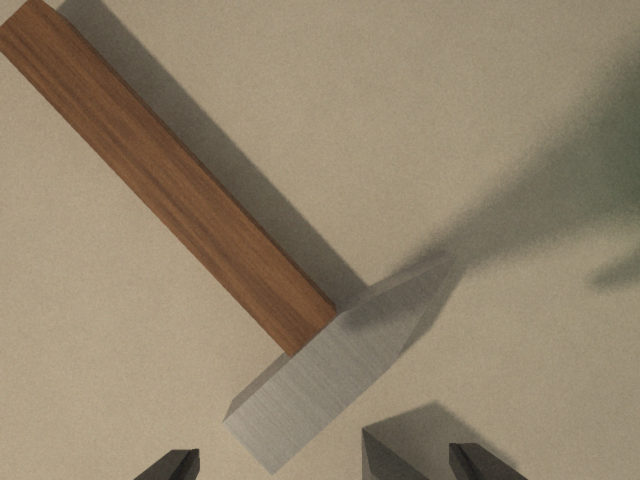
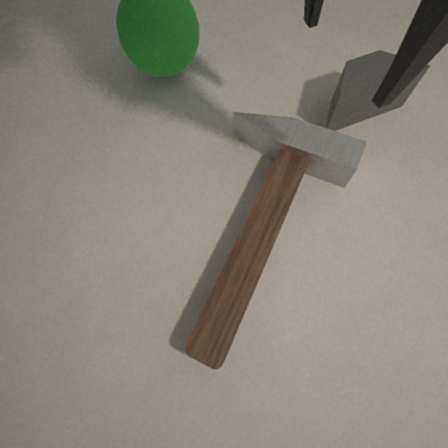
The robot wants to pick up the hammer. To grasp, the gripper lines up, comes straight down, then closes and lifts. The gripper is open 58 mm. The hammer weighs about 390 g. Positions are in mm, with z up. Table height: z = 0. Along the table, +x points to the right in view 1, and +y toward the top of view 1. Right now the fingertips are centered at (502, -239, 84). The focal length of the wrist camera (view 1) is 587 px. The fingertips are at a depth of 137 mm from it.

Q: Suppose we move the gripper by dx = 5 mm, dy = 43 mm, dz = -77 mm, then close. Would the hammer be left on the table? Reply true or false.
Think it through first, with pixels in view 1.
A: Open fingertips: (254, 251) and (415, 247)
Their height above the table: 7 mm
Way in: a finger hits the hammer at (246, 247).
Answer: true
